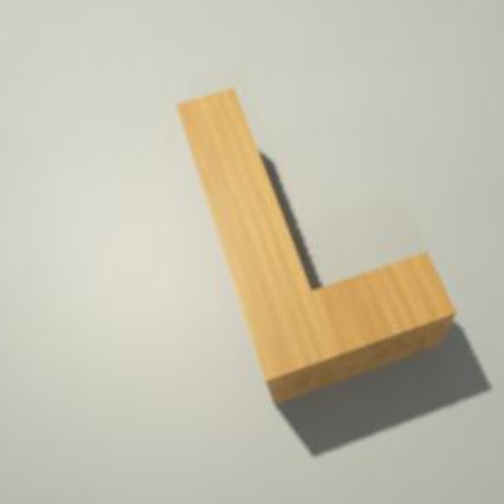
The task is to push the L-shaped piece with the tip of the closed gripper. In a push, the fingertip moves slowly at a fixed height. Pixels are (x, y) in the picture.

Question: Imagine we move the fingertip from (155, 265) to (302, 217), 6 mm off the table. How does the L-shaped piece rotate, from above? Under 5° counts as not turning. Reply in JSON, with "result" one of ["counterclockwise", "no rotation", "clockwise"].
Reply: {"result": "clockwise"}
